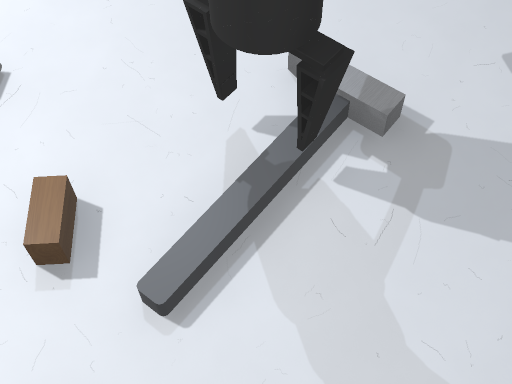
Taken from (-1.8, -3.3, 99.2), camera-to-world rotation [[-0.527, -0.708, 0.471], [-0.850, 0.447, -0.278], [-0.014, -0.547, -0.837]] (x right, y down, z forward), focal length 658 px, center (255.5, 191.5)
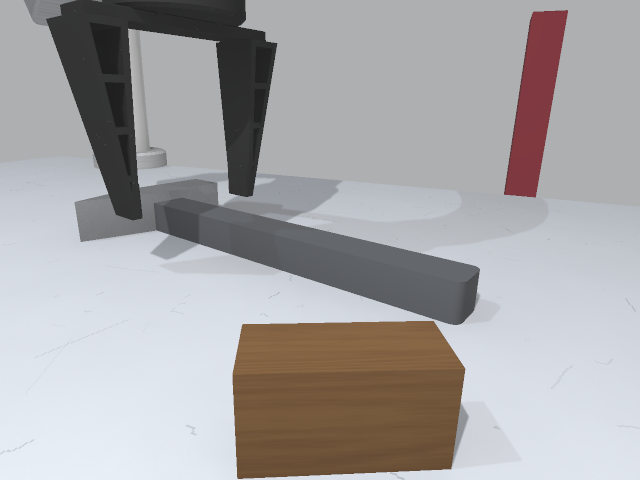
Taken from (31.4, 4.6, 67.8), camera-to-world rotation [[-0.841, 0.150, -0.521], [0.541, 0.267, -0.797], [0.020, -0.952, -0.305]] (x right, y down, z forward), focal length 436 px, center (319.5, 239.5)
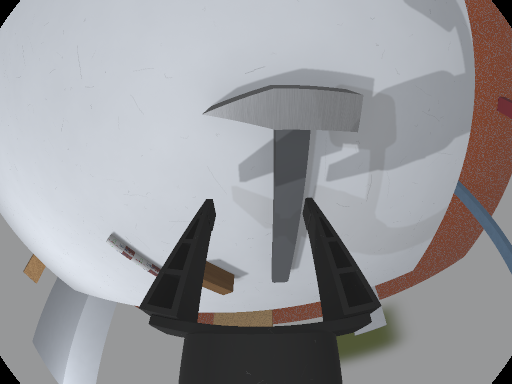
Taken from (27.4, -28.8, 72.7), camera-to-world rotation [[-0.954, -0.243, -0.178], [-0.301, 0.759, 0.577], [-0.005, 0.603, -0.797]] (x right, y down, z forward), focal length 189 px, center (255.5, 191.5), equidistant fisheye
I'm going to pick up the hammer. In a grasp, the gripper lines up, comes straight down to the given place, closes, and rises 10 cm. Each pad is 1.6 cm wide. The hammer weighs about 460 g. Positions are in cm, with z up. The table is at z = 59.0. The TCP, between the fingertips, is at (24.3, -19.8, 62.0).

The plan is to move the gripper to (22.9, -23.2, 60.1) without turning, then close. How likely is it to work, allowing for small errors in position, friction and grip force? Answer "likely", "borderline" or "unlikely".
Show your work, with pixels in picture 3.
Open fingertips: (245, 162) and (333, 162)
Their height above the table: 1.1 cm
Way in: clear.
The fingers overlap it by 0.8 cm from their tips.
Width at the pads: 2.3 cm
Once gripped, the pads press on it head-on.
Weight: about 460 g
Center of mass: (296, 126), 2.9 cm horizontally from the middle of where it's gripped
The pads can hold that.
Answer: likely

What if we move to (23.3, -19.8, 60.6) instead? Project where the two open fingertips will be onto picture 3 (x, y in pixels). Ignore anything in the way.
(229, 198) and (311, 197)

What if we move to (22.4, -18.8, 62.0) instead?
(235, 220) and (318, 219)

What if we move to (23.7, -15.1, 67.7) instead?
(202, 299) and (292, 301)
